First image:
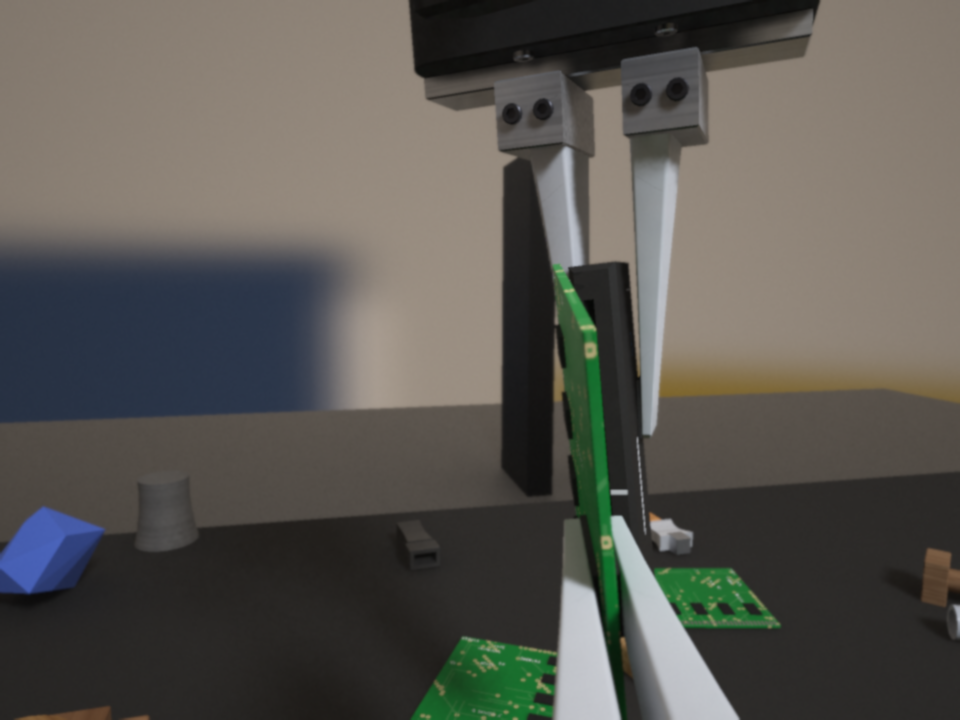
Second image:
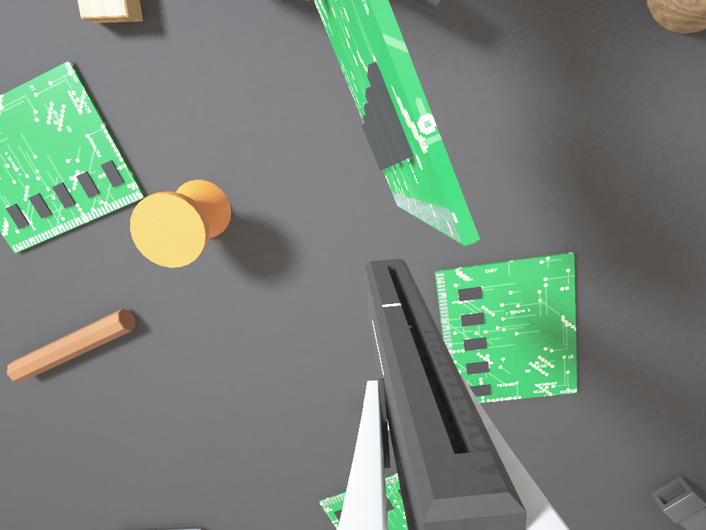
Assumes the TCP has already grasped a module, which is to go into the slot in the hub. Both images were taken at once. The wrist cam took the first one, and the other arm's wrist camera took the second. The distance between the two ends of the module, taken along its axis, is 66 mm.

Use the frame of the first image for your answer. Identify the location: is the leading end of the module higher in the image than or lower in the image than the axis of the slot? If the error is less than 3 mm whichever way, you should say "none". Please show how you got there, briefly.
Leading end at [572, 437], slot at [602, 450]
Gap along the axis ≈ 25.7 mm
Pushed straight in, it lands at [597, 415]
Its miss has a component of 35.2 px toward the top of the picture
Scale that way ≈ 3.76 px/mm
Offset = 35.2 / 3.76 = 9.4 mm
Answer: Higher
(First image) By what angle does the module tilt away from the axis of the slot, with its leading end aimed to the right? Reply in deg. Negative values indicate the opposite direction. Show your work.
Leading end at [572, 437]
50 mm back along its center line: [599, 560]
If it were straight, that would be at [488, 510]
The difference has a component of 106.1 px to the right
At about 6.41 px/mm, that's 106.1 / 6.41 = 16.6 mm
Its tail end leans asin(16.6 / 50) = 19° that way, so its leading end points to the left
Answer: -19
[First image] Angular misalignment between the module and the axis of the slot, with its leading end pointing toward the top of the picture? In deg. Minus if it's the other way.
8
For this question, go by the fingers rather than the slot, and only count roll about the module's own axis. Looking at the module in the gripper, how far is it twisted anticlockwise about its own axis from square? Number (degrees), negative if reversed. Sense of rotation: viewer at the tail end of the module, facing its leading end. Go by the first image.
1
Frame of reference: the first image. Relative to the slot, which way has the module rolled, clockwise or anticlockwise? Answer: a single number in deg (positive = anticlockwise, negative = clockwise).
-1
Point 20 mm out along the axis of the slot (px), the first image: [583, 471]
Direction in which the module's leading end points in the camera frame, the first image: [0.06, -0.26, 0.97]
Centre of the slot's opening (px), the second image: [414, 324]
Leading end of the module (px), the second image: [420, 216]
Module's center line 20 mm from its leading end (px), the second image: [376, 107]
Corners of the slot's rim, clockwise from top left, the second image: [386, 265], [396, 265], [472, 448], [453, 450]
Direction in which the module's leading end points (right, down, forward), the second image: [0.39, 0.91, 0.15]
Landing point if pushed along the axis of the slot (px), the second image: [424, 345]
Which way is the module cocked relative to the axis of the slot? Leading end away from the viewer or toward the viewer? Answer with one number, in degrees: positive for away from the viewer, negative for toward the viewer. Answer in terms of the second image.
-7
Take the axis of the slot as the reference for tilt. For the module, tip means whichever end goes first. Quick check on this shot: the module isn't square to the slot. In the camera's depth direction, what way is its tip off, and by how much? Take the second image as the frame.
Toward the camera, 7°
